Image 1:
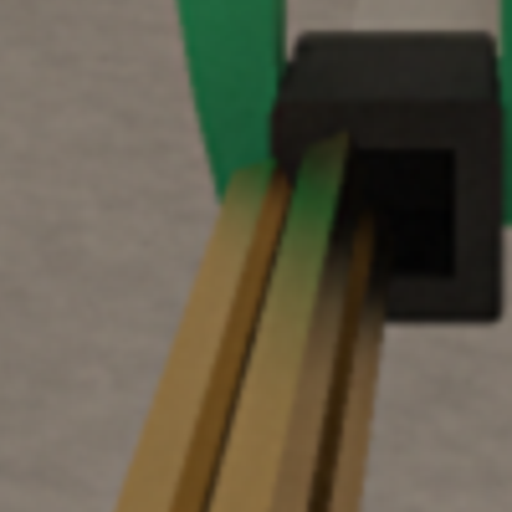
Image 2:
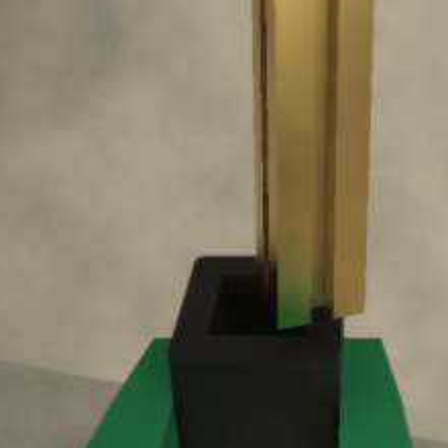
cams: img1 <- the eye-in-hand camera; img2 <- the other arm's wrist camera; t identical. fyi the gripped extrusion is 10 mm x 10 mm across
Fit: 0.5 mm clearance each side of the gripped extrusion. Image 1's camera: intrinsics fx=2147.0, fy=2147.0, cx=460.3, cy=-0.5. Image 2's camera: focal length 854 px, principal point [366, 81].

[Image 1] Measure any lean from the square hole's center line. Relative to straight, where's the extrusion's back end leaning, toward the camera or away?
It's leaning away from the camera.
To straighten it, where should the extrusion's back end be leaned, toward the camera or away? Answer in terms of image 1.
It should be leaned toward the camera.
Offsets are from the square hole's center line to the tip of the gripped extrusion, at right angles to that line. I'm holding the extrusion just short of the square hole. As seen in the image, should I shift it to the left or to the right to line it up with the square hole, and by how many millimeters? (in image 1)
To the right, 5.9 mm
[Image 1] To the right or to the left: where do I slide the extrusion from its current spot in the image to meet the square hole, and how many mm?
To the right, 5.9 mm
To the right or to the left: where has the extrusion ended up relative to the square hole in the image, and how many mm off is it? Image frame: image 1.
To the left, 5.9 mm
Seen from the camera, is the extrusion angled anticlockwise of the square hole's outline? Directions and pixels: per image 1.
Yes
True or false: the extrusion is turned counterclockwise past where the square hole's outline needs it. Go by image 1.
True
